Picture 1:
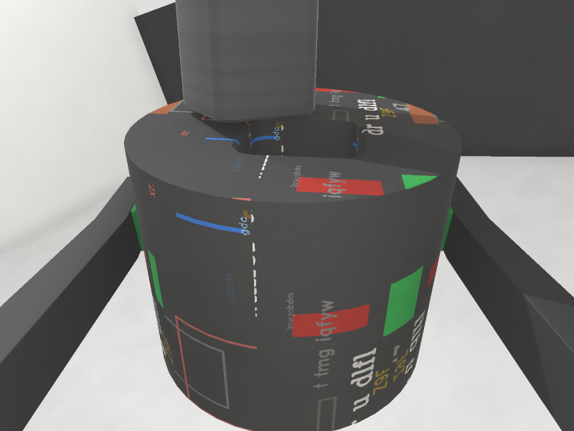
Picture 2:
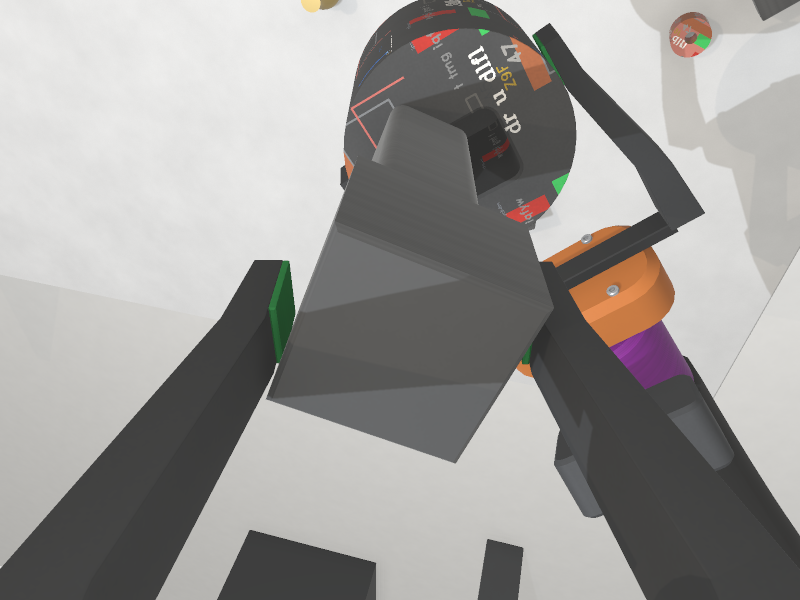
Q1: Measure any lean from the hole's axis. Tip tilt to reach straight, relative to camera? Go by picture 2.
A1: 5° toward the camera.
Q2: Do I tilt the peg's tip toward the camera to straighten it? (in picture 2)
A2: Yes.
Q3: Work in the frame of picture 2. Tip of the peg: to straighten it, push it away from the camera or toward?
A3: Toward
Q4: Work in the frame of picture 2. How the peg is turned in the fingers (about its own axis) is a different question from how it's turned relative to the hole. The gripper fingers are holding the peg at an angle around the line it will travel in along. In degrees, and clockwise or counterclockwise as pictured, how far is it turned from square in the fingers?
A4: 22 degrees, clockwise
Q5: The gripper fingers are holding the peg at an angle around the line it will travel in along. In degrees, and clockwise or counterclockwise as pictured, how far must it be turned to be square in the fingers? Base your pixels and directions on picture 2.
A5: 22 degrees, counterclockwise
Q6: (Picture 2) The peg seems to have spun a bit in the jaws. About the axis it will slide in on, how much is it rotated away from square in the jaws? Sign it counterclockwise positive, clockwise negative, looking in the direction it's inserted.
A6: -22°
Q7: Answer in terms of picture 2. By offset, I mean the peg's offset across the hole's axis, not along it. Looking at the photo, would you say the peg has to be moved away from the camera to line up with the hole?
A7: Yes
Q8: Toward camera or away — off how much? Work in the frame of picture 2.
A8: 5.7 mm toward the camera.
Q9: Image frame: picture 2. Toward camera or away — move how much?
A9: 5.7 mm away from the camera.
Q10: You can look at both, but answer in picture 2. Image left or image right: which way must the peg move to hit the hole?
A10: Image right
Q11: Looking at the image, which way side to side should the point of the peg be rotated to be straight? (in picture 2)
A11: Left
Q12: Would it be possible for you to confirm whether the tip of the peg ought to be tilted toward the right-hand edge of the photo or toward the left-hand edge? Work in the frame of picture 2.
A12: It ought to be tilted toward the left-hand edge.
